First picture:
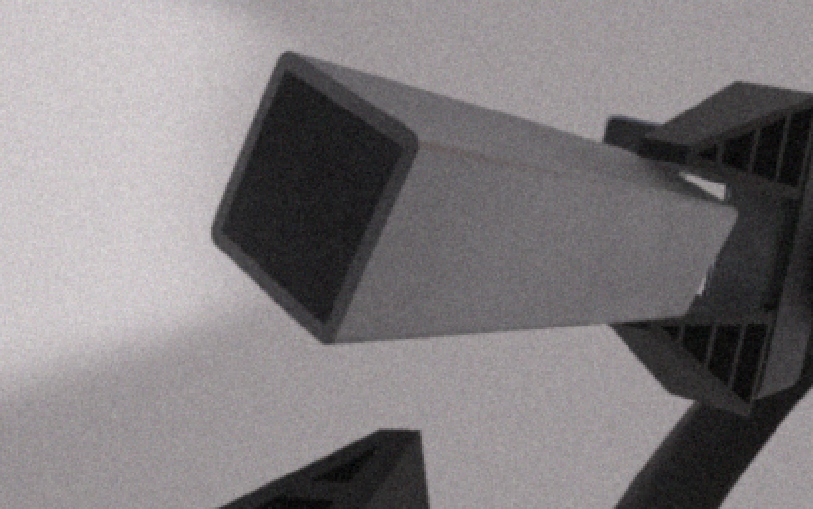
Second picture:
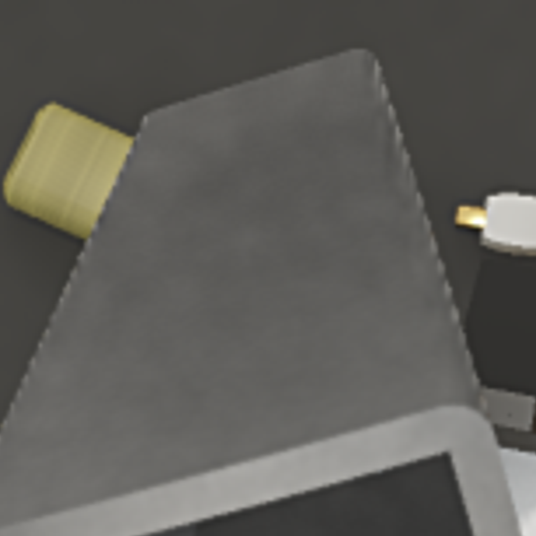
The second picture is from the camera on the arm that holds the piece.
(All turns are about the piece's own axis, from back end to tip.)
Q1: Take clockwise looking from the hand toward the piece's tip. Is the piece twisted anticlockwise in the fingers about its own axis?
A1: yes

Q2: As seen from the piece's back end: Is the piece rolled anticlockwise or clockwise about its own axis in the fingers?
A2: anticlockwise

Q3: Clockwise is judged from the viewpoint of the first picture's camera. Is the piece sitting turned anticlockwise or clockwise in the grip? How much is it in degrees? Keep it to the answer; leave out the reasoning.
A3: 17.4° clockwise

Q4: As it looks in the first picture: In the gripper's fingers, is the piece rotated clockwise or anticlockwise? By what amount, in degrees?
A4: 17.4° clockwise
